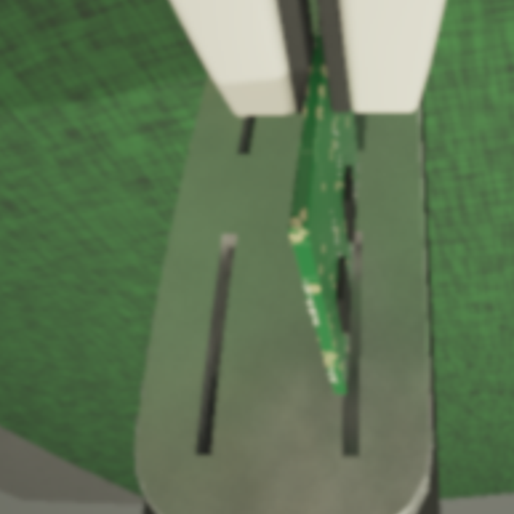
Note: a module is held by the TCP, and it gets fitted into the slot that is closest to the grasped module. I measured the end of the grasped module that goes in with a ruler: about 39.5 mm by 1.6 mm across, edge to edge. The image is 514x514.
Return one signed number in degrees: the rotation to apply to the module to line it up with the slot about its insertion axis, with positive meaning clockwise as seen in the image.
-2
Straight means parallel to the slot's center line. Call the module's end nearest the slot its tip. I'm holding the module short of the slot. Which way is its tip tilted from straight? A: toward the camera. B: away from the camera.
B
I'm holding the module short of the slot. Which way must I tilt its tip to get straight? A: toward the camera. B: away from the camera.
A
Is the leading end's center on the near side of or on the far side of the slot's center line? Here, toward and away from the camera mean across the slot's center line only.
far side
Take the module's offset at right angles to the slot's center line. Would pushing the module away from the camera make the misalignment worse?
Yes
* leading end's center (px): (347, 272)
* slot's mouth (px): (352, 335)
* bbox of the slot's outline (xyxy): [341, 231, 362, 457]
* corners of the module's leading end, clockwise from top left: (349, 170), (358, 170), (346, 393), (335, 393)
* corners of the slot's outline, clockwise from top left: (347, 231), (362, 231), (359, 456), (341, 457)
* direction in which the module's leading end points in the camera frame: [-0.02, 0.48, 0.88]
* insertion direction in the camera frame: [-0.01, 0.53, 0.85]
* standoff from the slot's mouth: 8.1 mm
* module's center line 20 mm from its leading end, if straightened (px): (334, 192)
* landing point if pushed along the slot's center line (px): (351, 298)
